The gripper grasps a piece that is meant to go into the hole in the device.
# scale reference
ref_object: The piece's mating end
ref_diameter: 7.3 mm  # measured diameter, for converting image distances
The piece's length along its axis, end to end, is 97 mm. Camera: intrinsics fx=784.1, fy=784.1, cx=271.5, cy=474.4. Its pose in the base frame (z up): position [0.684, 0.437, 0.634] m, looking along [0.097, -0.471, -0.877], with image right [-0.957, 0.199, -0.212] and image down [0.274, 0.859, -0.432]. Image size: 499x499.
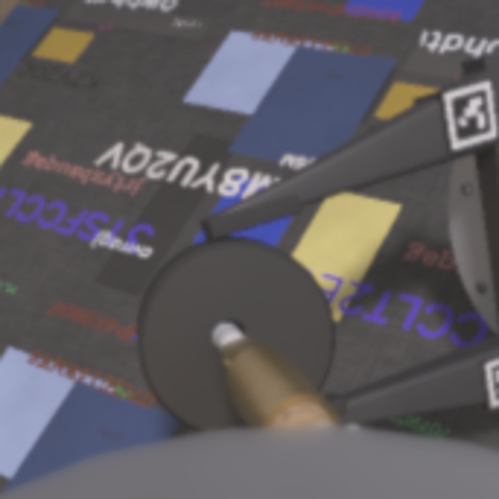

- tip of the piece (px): [225, 336]
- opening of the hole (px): [231, 334]
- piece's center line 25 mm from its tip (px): [246, 362]
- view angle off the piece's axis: 20°
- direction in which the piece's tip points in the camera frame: [-0.26, -0.42, 0.87]
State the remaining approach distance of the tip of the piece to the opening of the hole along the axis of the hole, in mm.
Can't tell exactly when looking along the axis: probably 0 to 20 mm. A look from the side would help.
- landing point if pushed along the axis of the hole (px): [224, 334]
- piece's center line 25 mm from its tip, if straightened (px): [238, 356]
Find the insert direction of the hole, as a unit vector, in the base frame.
[0.16, -0.78, -0.61]
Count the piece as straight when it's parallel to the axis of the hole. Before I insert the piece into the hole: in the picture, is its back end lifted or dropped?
Dropped
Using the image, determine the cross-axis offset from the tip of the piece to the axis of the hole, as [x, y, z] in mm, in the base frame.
[-1.8, 0.1, -0.6]
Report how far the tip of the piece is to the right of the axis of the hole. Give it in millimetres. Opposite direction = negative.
-2
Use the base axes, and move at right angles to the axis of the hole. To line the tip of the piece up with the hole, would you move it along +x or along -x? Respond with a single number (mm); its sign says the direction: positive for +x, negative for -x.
-2
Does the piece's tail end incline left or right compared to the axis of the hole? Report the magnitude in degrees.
5° right
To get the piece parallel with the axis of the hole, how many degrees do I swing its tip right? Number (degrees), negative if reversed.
5
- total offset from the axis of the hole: 2 mm
